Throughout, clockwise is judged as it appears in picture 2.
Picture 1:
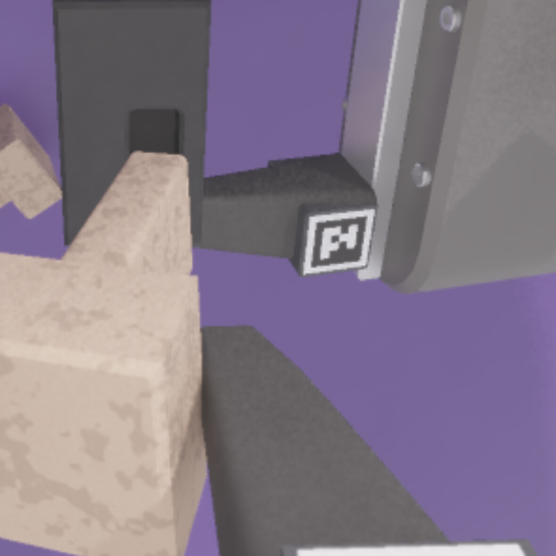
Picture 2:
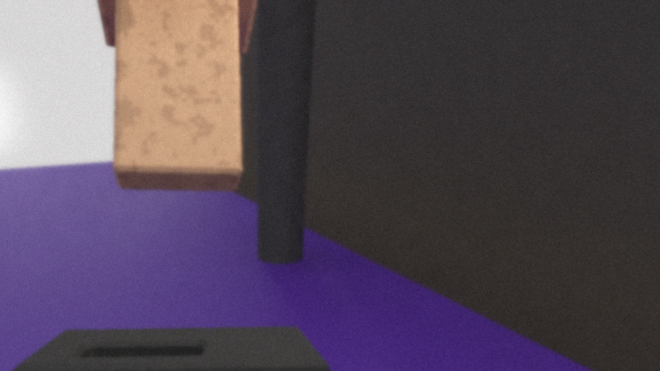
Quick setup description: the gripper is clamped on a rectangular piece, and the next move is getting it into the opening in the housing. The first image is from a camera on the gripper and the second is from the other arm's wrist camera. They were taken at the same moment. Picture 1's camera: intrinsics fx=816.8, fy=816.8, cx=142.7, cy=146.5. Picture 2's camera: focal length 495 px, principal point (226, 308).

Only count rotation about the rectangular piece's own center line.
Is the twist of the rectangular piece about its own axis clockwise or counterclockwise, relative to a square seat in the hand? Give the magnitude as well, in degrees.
clockwise, 4°
